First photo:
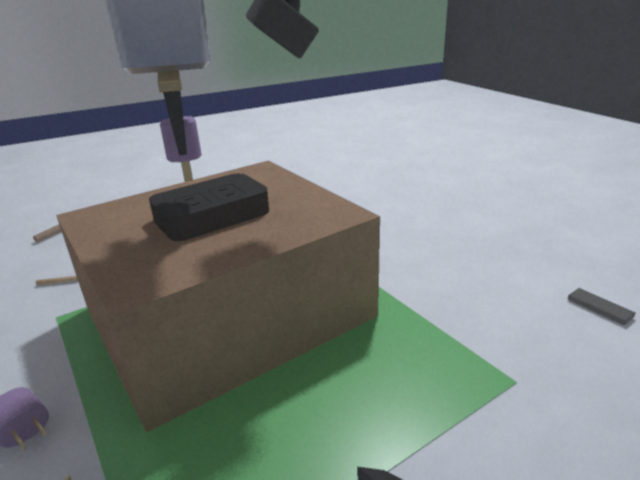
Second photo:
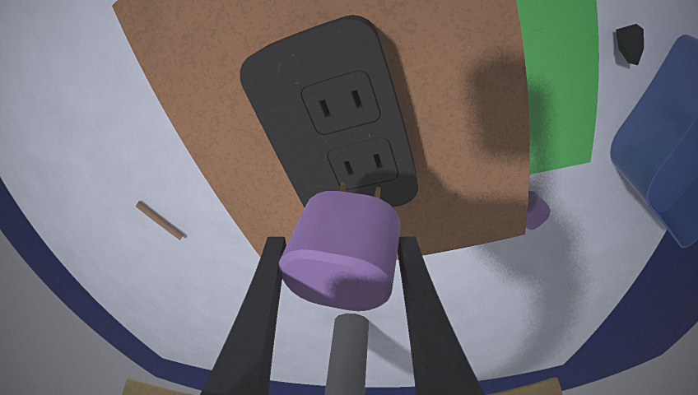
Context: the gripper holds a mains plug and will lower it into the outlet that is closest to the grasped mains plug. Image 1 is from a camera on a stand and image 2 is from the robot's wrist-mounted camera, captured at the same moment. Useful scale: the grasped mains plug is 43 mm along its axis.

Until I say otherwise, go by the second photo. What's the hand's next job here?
Swing the mains plug's back end 7° right, pivoting on its tip. Twist it 19° counterclockwise, as seen from its back end. Then guide it straight in.
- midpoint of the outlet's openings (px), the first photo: x=192, y=201
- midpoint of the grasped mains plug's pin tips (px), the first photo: x=188, y=178
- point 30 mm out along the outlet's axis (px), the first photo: x=185, y=163
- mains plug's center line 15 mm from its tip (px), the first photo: x=184, y=158
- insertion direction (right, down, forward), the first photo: [0.04, 0.88, 0.48]
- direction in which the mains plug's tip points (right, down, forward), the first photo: [0.08, 0.92, 0.37]
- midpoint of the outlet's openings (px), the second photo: x=363, y=165
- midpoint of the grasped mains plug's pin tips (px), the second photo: x=360, y=191
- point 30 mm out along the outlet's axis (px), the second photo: x=359, y=212
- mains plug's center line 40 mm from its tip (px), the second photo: x=335, y=278
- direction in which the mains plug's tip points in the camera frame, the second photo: [0.21, -0.61, 0.76]
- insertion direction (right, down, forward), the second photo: [0.10, -0.62, 0.78]
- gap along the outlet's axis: 18.1 mm
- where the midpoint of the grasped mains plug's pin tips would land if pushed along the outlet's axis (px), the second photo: x=363, y=164
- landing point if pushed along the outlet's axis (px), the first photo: x=192, y=201
